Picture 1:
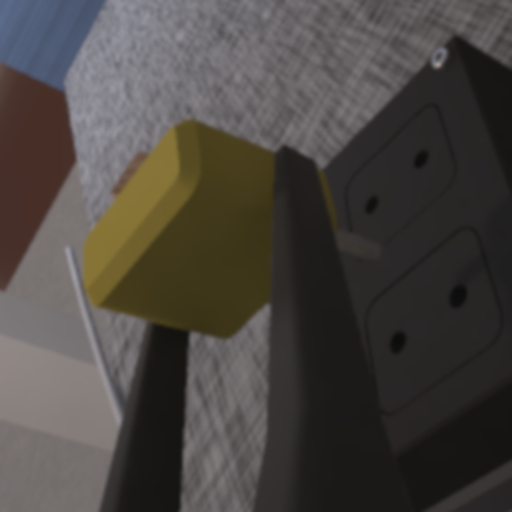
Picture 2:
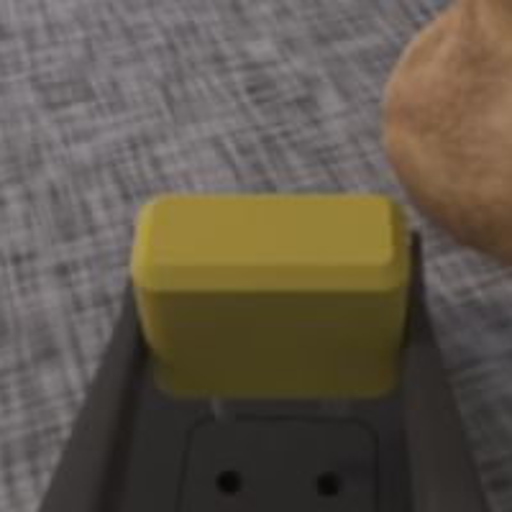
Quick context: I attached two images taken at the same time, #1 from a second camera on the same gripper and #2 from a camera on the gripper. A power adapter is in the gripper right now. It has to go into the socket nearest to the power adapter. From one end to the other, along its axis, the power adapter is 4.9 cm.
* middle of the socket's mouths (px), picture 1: (427, 319)
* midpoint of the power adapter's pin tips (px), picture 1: (345, 281)
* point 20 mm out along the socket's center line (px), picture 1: (354, 288)
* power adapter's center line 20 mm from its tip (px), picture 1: (265, 255)
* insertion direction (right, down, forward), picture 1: [0.82, 0.40, 0.40]
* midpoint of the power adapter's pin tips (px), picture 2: (280, 410)
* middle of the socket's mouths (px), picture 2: (279, 483)
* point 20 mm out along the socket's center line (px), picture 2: (276, 420)
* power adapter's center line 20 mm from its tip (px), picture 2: (277, 347)
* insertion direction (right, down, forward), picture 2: [0.00, 0.74, 0.67]
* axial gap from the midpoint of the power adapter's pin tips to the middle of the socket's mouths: 23.0 mm
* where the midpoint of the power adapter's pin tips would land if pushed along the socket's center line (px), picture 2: (284, 483)
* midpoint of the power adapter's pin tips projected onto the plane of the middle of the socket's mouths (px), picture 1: (429, 317)

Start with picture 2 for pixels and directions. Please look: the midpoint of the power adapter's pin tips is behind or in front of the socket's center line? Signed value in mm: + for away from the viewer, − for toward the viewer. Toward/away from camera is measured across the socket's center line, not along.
-0.1

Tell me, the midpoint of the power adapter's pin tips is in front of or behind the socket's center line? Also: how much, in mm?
0.1 mm in front

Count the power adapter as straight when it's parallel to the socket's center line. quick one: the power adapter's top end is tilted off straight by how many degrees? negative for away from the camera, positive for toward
+7°

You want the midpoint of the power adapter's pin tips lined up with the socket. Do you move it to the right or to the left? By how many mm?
0.9 mm left

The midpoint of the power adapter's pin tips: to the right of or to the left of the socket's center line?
right
